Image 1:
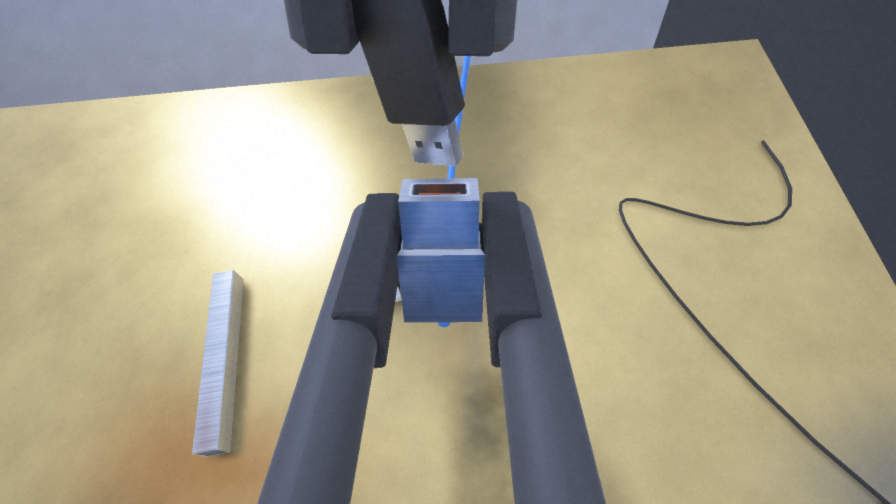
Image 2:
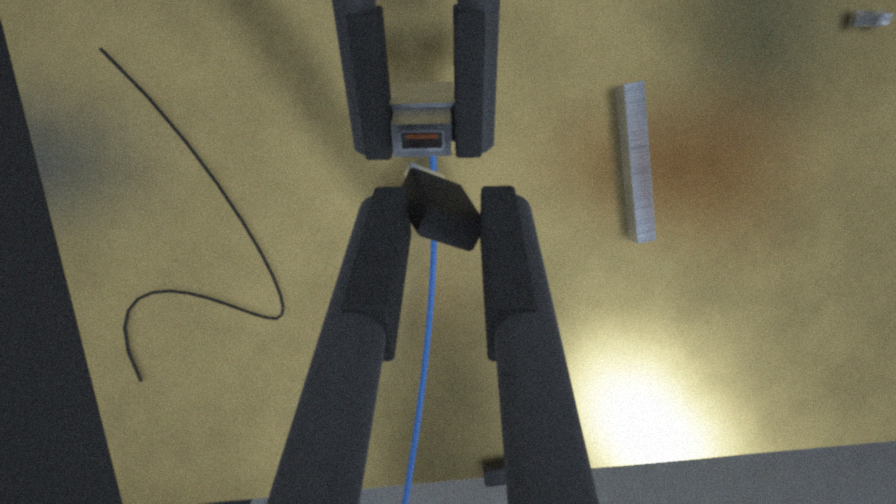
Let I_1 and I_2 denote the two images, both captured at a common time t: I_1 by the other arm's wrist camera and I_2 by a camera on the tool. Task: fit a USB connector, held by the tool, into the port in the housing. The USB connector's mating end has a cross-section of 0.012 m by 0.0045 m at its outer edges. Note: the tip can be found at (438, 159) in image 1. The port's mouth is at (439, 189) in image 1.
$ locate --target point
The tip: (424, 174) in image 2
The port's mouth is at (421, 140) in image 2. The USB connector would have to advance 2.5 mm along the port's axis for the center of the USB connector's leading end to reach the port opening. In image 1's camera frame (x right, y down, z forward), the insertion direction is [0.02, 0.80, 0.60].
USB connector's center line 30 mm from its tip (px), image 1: (403, 33)
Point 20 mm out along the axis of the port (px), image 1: (436, 103)
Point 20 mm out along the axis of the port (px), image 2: (419, 170)
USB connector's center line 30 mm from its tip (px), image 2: (443, 214)
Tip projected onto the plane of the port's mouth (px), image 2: (424, 171)
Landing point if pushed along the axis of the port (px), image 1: (439, 168)
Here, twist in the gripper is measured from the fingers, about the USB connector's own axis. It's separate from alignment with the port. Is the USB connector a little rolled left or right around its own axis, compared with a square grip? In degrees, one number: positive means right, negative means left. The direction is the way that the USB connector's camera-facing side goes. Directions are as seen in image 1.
-26
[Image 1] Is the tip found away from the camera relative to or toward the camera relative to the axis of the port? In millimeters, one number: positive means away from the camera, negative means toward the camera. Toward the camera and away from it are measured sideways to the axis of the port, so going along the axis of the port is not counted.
10.3
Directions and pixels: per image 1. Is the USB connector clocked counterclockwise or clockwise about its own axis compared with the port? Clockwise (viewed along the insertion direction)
Clockwise
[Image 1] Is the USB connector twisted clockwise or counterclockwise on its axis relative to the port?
Clockwise
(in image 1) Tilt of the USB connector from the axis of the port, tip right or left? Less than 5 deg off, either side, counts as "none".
Right
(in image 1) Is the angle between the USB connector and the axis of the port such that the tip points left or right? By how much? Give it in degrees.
Right, 12 deg
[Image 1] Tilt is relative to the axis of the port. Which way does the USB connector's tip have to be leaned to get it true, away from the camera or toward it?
Toward
